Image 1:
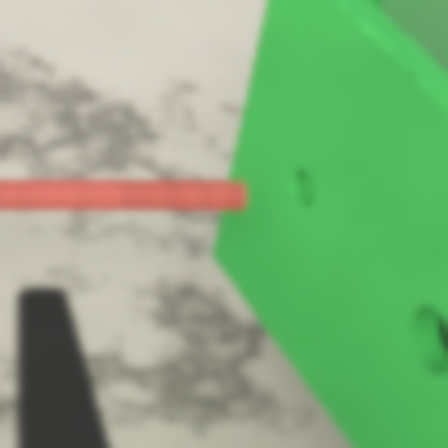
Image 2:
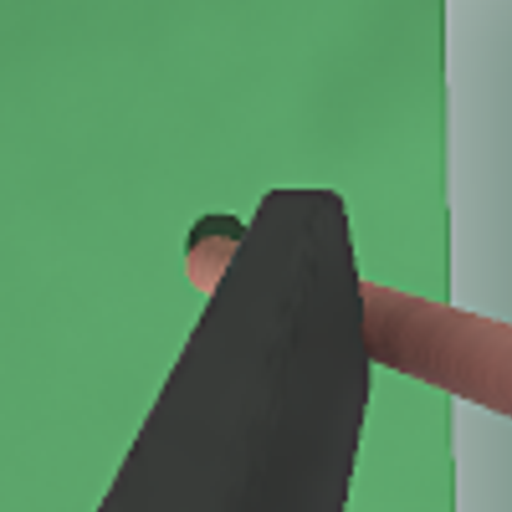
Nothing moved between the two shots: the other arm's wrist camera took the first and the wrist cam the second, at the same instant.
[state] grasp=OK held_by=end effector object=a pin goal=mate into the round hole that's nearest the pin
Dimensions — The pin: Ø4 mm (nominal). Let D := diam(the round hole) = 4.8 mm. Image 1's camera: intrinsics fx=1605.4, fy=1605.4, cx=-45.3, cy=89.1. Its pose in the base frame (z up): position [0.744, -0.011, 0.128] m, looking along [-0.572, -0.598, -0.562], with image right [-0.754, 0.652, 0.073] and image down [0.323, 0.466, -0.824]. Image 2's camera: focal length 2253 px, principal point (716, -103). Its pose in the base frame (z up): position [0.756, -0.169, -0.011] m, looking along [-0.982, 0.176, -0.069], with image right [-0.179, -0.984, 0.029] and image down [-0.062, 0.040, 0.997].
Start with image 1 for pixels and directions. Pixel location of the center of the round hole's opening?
(303, 188)
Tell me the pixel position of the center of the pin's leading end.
(241, 196)
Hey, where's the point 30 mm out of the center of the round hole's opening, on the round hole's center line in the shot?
(94, 226)
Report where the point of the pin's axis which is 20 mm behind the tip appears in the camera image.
(88, 195)
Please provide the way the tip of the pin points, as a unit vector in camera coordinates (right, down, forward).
[0.99, 0.01, 0.12]
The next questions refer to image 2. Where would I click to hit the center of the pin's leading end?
(214, 264)
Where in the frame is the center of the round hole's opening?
(219, 245)
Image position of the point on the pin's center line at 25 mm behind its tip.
(305, 297)
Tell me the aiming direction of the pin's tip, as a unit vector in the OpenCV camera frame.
[-0.42, 0.07, 0.90]
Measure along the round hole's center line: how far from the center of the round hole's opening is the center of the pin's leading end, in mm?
9.3 mm
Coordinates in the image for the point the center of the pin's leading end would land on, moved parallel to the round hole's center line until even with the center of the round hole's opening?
(219, 253)
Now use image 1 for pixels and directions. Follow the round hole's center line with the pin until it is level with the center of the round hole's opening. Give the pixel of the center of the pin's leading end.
(304, 184)
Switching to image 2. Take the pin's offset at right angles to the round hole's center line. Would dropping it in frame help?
No
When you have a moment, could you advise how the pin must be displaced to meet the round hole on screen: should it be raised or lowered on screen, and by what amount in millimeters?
Raised, 0.7 mm
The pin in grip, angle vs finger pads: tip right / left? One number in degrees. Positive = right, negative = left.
-28.2
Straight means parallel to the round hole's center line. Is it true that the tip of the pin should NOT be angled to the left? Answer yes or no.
yes
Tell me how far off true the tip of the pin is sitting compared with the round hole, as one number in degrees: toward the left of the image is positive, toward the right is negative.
14.5°
